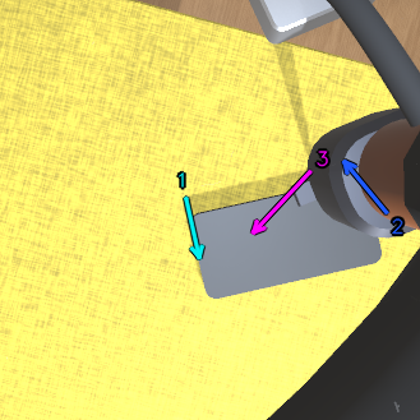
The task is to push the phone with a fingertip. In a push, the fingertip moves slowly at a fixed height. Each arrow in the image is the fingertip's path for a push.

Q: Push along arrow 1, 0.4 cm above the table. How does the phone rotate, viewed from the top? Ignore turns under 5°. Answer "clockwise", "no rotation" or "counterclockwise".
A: counterclockwise
